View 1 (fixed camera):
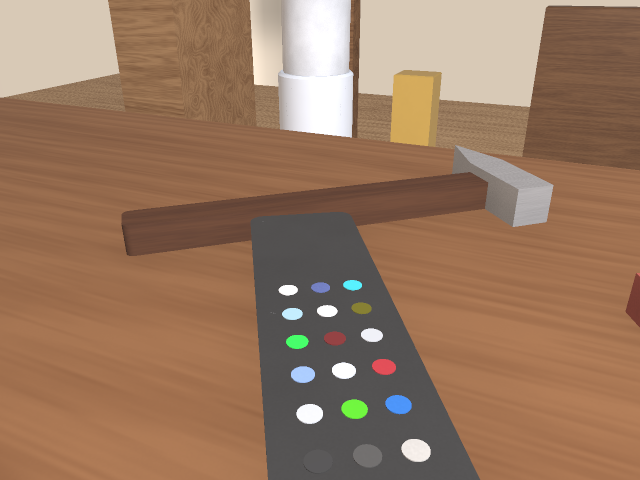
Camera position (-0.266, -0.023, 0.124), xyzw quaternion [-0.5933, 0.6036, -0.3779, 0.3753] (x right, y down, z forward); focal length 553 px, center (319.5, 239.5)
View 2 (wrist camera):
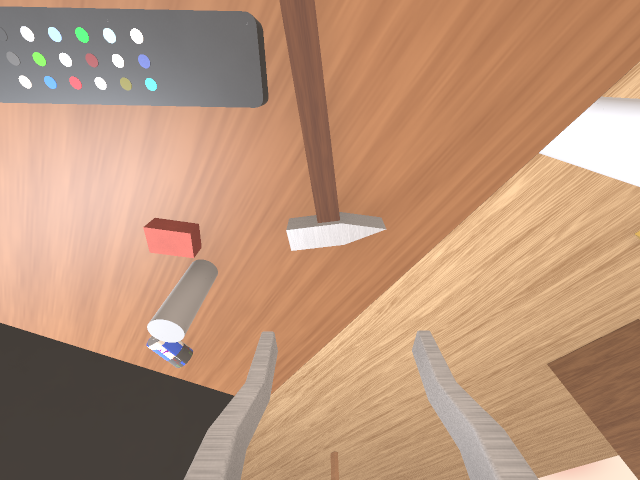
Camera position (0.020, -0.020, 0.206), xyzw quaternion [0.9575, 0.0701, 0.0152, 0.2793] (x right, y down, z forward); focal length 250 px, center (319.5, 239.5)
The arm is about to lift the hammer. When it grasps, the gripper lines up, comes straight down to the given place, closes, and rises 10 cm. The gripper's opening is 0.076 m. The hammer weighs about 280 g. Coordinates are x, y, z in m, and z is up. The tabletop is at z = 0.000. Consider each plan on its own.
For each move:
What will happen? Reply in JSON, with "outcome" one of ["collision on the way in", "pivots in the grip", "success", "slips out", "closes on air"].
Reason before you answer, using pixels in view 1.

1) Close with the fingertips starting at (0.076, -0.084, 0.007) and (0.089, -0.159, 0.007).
Open fingertips: (407, 172) and (515, 165)
Their height above the table: 0.007 m
Way in: clear.
The fingers overlap it by 0.014 m from their tips.
Width at the pads: 0.008 m
Once gripped, the pads press on it about 15° from head-on.
Weight: about 280 g
Center of mass: (474, 188), 0.044 m horizontally from the middle of where it's gripped
The pads can hold that.
Answer: {"outcome": "success"}

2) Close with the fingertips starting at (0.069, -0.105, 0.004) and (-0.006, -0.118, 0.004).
Open fingertips: (441, 180) and (496, 228)
Their height above the table: 0.004 m
Way in: clear.
The fingers overlap it by 0.017 m from their tips.
Width at the pads: 0.020 m
Once gripped, the pads press on it head-on.
Weight: about 280 g
Center of mass: (474, 188), 0.006 m horizontally from the middle of where it's gripped
The pads can hold that.
Answer: {"outcome": "success"}

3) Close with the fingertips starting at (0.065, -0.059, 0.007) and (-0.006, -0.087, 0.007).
Open fingertips: (370, 179) and (436, 225)
Their height above the table: 0.007 m
Way in: clear.
The fingers overlap it by 0.010 m from their tips.
Width at the pads: 0.020 m
Once gripped, the pads press on it head-on.
Weight: about 280 g
Center of mass: (474, 188), 0.045 m horizontally from the middle of where it's gripped
The pads can hold that.
Answer: {"outcome": "success"}

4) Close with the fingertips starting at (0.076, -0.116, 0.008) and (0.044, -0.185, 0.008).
Open fingertips: (456, 170) and (583, 186)
Their height above the table: 0.008 m
Way in: a finger hits the hammer at (460, 148).
Answer: {"outcome": "collision on the way in"}

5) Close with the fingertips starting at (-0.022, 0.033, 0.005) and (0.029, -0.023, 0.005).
Open fingertips: (198, 243) and (313, 203)
Their height above the table: 0.005 m
Way in: a finger hits the hammer at (184, 218).
Answer: {"outcome": "collision on the way in"}

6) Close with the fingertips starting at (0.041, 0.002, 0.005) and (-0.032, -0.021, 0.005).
Open fingertips: (271, 197) and (309, 252)
Their height above the table: 0.005 m
Way in: a finger hits the remote at (327, 223).
Answer: {"outcome": "collision on the way in"}
